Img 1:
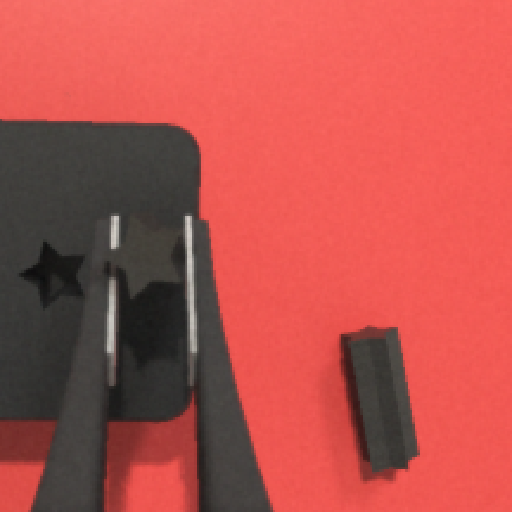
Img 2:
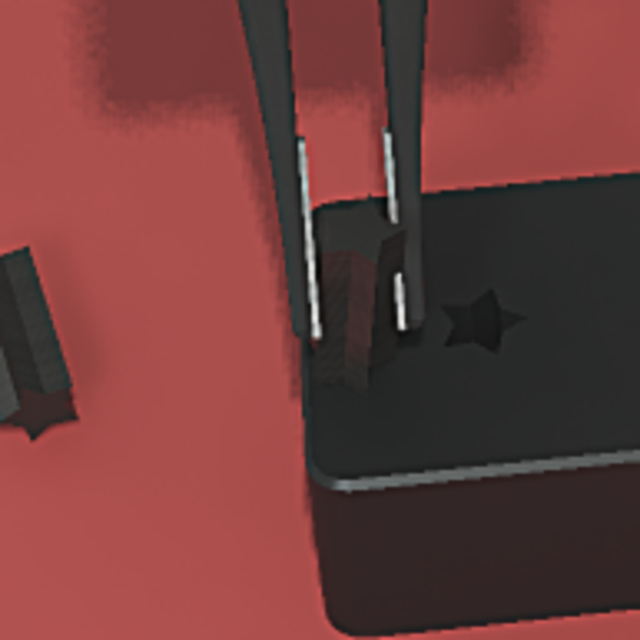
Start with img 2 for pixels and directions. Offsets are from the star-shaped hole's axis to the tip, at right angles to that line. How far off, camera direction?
4.9 mm too close to the camera.
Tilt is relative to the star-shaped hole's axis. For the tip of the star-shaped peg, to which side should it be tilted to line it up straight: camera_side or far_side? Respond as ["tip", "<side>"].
["tip", "camera_side"]
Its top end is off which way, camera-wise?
Toward the camera.
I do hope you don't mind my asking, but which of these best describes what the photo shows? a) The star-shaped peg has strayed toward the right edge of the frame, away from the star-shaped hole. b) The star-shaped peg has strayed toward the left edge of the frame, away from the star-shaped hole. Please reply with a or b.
b
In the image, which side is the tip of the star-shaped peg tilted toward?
Left
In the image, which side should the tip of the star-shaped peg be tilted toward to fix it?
Right
